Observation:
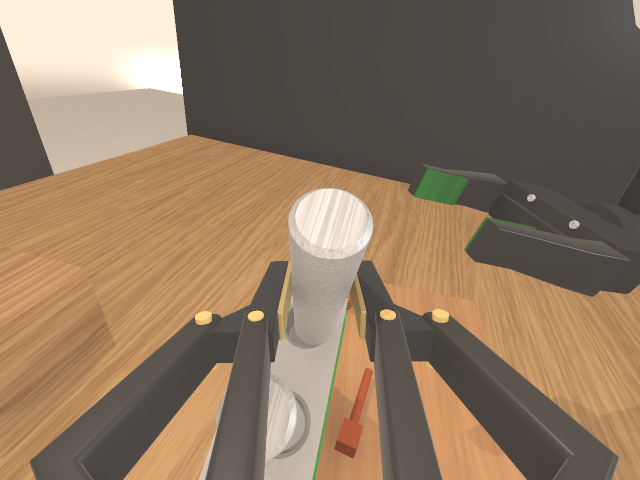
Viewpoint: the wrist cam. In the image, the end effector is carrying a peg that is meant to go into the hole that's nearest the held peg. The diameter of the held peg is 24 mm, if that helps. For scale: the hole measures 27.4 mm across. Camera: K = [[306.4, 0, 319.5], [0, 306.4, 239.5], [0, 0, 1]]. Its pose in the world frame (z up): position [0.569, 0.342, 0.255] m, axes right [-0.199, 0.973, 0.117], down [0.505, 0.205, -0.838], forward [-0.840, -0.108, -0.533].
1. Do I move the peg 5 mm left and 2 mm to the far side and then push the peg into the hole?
Not yet. Swing the peg's rear end 2.1° left and 2.2° to the far side, pivoting on its tip. Then make that move, and push it straight in.
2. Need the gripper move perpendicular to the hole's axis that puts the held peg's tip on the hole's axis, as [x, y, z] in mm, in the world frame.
[-0.8, -5.0, 0.4]
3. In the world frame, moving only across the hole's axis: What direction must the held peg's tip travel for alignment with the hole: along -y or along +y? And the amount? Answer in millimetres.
-y, 5 mm
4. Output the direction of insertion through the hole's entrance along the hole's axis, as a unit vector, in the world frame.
[-0.44, 0.00, -0.90]
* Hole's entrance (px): [306, 322]
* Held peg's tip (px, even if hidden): [314, 324]
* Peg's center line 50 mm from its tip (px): [319, 296]
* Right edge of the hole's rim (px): [329, 321]
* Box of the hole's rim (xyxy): [284, 301, 329, 345]
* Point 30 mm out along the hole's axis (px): [305, 305]
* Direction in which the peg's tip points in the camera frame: [-0.06, 0.50, 0.86]
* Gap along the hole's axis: 2 mm
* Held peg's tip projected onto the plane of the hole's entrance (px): [314, 325]
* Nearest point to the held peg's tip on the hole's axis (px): [306, 321]
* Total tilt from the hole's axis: 3.1°
